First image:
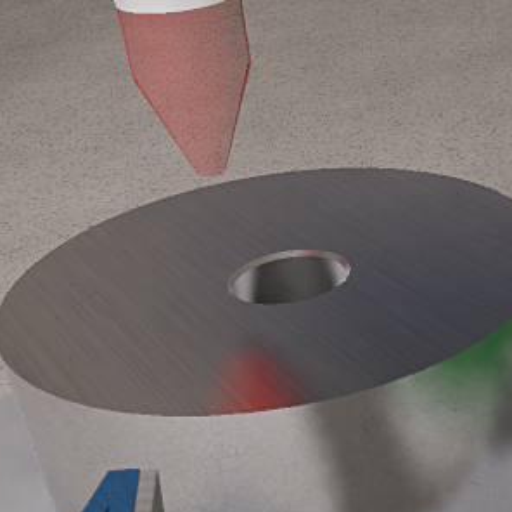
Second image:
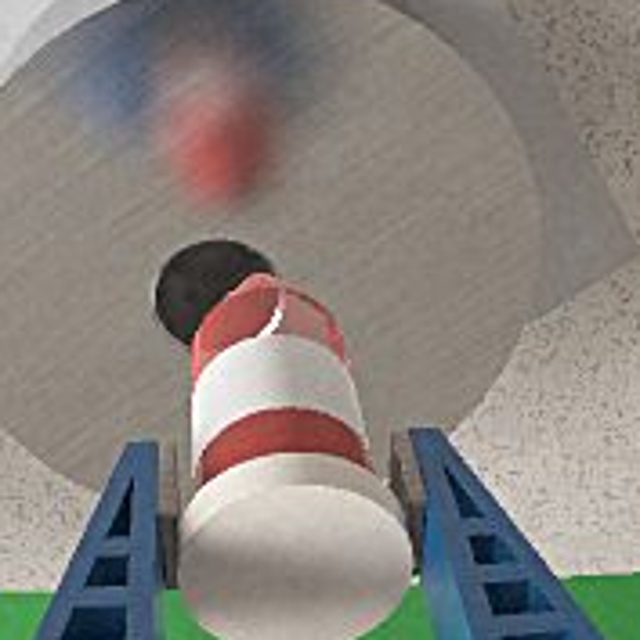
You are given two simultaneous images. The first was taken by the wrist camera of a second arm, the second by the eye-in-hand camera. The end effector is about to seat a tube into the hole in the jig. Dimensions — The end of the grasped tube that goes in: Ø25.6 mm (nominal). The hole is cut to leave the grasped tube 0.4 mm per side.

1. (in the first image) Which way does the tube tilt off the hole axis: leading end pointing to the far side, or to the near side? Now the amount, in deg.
2° to the far side

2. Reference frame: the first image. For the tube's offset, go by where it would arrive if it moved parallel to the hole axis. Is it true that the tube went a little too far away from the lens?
Yes
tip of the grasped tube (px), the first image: (211, 171)
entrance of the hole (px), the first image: (288, 275)
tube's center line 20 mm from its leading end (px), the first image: (194, 83)
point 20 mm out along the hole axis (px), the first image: (274, 193)
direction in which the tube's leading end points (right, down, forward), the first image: [0.08, 0.81, 0.58]
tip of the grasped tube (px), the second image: (260, 287)
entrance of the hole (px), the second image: (217, 300)
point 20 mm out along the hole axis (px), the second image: (223, 348)
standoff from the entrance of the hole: 23.6 mm
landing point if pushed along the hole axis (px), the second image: (250, 235)
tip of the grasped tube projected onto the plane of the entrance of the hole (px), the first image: (231, 267)
